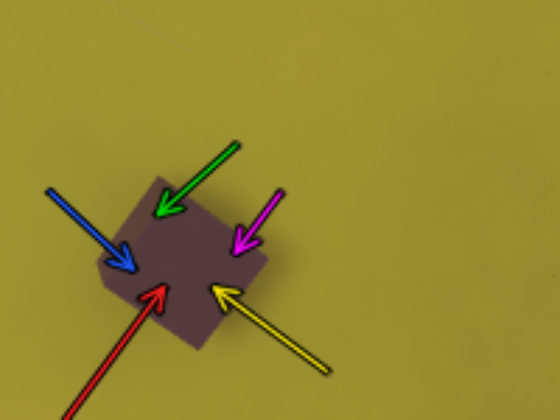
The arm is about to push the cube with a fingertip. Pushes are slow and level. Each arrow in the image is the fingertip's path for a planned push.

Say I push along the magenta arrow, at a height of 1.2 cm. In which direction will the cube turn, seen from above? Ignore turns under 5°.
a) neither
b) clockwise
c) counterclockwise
b
